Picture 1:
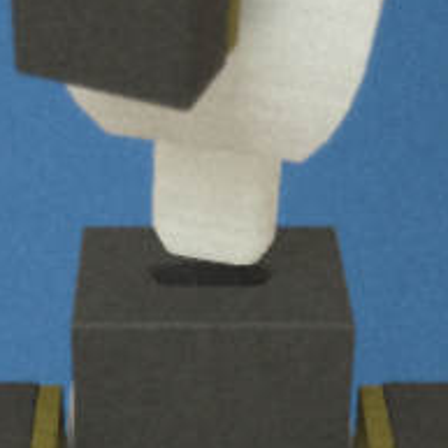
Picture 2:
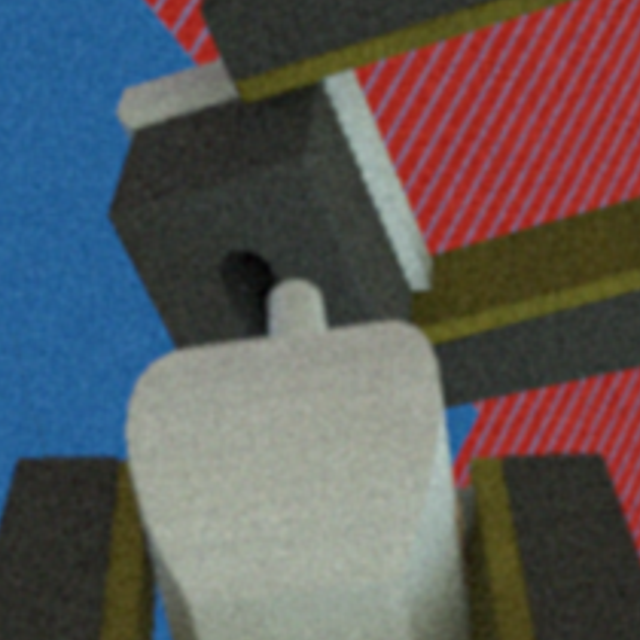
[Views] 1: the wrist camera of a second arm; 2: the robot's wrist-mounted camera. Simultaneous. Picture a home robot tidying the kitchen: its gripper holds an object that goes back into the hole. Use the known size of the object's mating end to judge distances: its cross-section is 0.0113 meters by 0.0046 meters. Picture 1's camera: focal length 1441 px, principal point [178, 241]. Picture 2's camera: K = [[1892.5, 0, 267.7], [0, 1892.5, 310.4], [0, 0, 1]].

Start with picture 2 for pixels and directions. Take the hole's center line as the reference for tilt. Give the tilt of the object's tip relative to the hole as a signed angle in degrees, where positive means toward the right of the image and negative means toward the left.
-5°
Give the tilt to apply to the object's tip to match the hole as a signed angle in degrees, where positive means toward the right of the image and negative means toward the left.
+5°
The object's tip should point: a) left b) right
b
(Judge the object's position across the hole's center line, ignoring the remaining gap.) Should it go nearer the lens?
No
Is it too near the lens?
Yes
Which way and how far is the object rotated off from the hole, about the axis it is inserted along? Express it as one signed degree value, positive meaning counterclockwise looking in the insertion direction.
-13°
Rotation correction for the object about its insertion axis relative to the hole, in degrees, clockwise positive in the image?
-13
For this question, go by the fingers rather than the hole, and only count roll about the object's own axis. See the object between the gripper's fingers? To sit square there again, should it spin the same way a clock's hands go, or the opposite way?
It should spin the same way as a clock's hands, by 9°.
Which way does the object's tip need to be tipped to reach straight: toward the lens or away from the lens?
Toward the lens, by 5°.
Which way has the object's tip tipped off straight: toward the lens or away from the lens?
Away from the lens, by 5°.
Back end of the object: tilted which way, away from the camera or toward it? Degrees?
Toward the camera, 5°
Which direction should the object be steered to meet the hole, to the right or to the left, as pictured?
It should be steered to the left.
